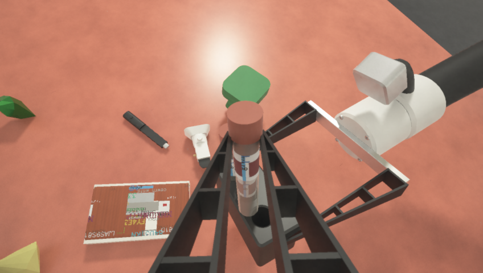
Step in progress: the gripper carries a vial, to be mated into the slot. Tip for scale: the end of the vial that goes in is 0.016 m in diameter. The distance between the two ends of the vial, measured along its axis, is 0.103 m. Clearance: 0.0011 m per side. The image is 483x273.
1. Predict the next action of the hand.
Move the vial 11 mm right and 2 mm toward the camera. Then push it straight in.
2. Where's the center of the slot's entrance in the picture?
(262, 215)
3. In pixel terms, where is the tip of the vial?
(248, 207)
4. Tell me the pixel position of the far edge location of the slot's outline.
(261, 206)
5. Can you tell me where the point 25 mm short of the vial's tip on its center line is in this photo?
(247, 191)
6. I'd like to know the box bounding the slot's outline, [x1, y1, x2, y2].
[251, 206, 272, 226]
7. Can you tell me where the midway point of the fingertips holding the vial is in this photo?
(245, 136)
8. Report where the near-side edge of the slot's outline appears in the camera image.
(262, 226)
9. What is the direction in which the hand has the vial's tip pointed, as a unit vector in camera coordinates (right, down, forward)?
[0.04, 0.70, 0.71]
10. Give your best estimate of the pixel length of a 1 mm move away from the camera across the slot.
1.1
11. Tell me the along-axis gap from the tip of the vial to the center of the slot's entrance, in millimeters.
9
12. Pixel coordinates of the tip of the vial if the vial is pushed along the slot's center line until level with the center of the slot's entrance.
(248, 212)
